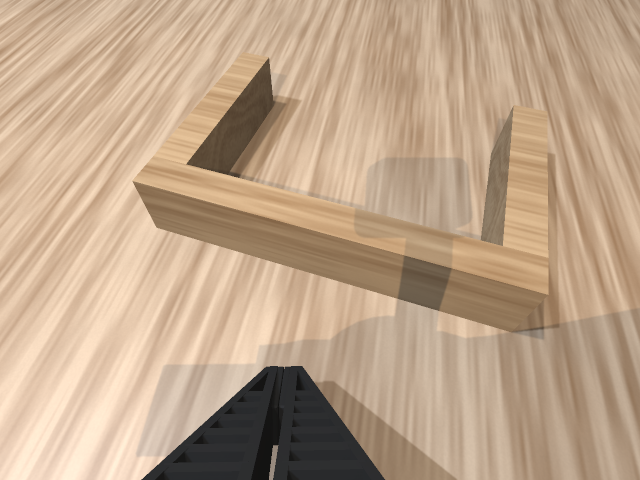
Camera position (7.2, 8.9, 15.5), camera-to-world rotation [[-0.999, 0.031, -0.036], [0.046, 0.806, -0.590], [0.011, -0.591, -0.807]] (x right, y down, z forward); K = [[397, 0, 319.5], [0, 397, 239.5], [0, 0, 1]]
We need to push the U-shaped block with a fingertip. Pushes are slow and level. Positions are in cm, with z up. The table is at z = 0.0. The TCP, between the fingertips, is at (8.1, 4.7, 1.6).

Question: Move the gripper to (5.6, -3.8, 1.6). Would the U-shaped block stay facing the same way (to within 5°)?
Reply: Yes

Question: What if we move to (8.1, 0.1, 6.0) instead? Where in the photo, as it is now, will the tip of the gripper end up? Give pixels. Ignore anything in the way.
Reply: (277, 196)

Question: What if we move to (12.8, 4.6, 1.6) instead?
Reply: (147, 385)

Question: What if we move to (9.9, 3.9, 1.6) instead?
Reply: (233, 362)
